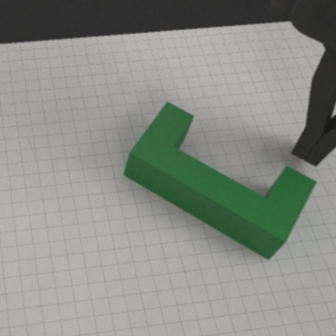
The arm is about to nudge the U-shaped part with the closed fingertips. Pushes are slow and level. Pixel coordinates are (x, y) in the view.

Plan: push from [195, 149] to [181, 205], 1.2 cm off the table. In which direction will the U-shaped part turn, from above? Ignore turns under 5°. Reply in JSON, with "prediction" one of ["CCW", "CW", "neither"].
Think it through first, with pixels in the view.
In the view, it goes mostly down.
The center of mass is at [212, 184].
The push's line passes left of the center of mass.
Pushing down, left of the center of mass, turns it counterclockwise.
Answer: {"prediction": "CCW"}
